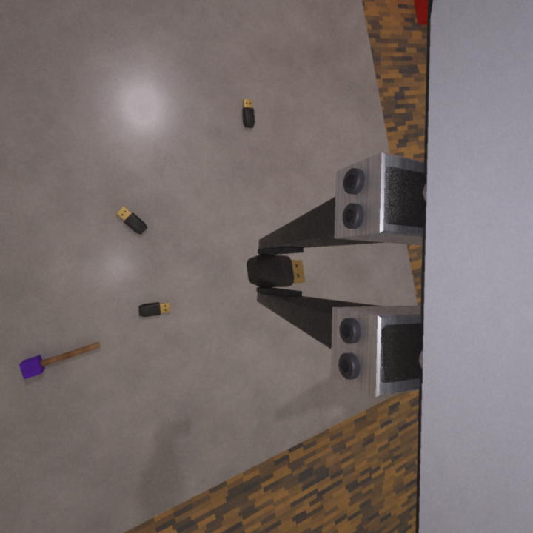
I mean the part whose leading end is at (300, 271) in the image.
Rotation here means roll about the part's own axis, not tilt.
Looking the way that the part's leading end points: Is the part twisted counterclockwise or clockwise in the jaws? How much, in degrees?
14° counterclockwise
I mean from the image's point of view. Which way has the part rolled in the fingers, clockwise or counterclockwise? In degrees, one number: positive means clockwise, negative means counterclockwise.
-14
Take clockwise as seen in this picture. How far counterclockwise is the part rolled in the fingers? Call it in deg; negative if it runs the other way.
14
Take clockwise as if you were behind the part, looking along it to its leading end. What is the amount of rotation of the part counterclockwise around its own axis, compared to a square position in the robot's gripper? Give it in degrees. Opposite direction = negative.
14
